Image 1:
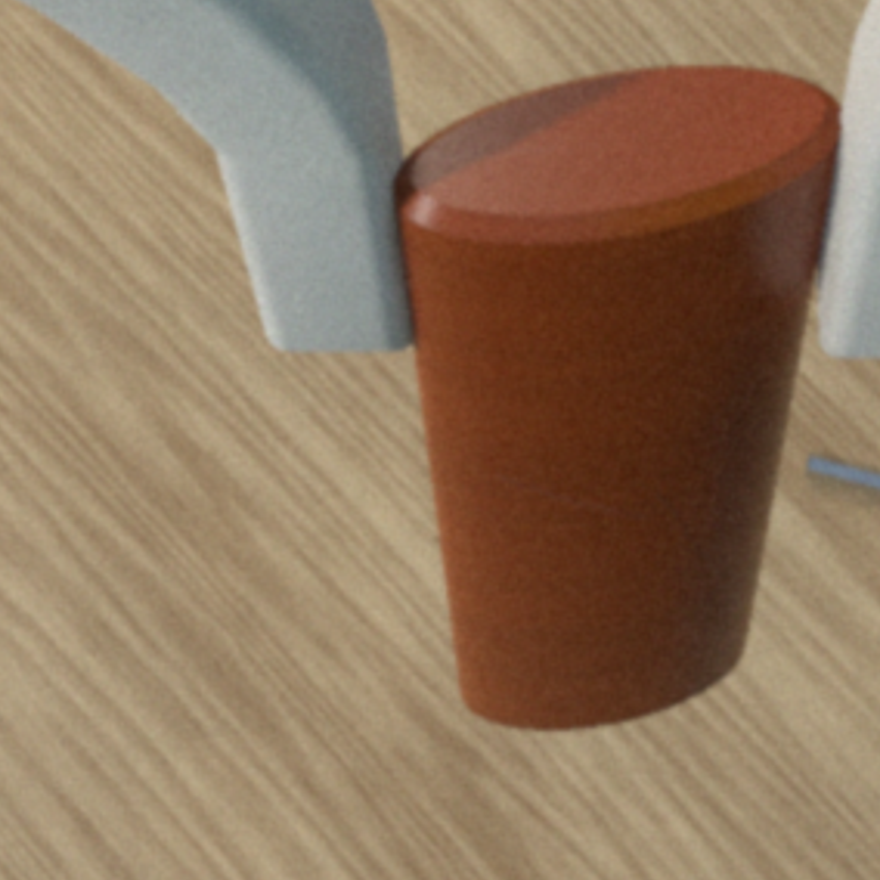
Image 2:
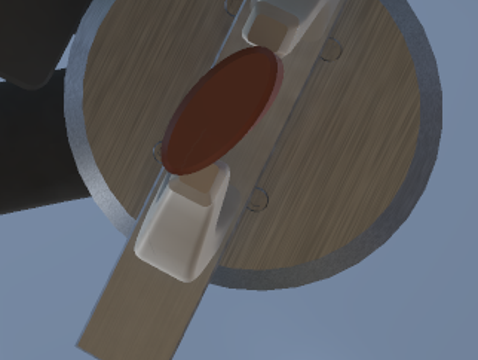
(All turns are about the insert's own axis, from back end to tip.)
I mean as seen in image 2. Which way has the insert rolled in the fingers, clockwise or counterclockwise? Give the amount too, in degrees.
Clockwise, 14°
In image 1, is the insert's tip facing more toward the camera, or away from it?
Away
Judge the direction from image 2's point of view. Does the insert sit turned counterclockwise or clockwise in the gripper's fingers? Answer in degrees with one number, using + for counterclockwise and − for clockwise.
-14
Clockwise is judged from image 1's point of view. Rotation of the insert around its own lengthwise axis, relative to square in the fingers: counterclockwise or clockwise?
Counterclockwise
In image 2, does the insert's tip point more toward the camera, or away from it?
Toward
